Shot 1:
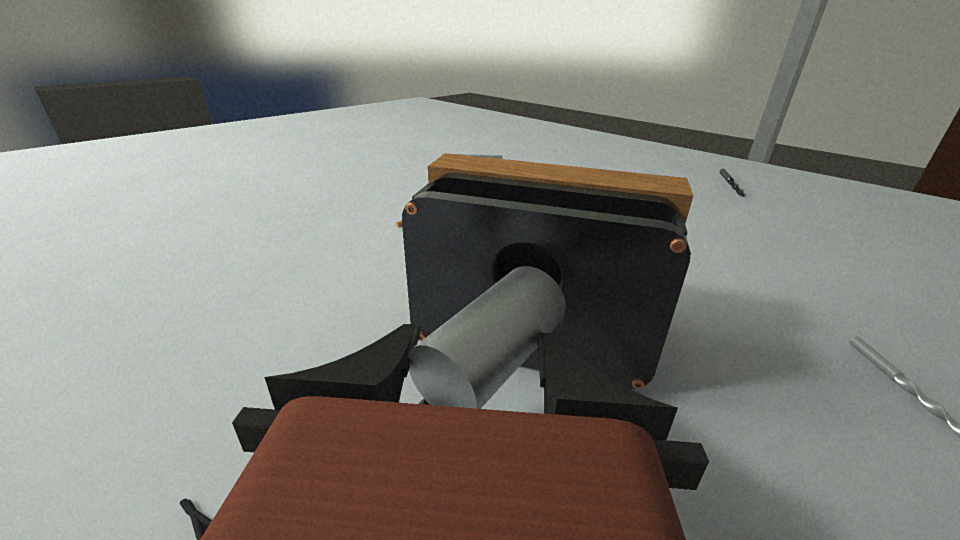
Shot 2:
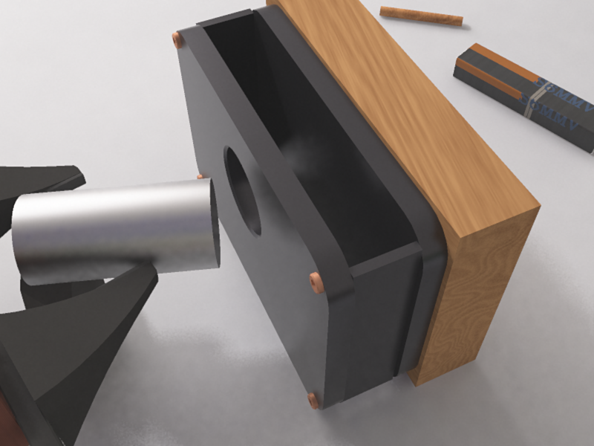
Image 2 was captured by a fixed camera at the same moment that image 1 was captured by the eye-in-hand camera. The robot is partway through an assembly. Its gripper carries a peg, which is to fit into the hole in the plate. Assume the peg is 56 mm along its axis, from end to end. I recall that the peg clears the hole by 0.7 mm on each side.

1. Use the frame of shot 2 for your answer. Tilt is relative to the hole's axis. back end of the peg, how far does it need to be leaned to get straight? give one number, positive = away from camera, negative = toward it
-13.4°
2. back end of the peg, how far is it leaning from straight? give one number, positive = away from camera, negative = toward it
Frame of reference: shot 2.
+13.4°
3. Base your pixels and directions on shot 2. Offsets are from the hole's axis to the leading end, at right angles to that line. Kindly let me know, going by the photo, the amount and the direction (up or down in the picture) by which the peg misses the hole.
Down, 6 mm
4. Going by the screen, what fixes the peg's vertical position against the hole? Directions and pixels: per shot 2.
Bring it higher
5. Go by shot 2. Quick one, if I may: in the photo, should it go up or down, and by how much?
Up, 6 mm
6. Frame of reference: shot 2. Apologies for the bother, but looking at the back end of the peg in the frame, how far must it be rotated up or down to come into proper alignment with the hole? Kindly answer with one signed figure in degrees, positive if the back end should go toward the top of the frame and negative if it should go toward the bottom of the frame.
-14.4°
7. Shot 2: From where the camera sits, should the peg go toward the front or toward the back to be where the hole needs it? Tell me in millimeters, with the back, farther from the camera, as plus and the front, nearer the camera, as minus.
+1 mm
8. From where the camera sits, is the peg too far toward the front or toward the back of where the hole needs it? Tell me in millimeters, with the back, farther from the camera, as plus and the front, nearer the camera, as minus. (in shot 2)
-1 mm
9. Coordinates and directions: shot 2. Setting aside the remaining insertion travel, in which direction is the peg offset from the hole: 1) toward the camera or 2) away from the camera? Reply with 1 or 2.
1
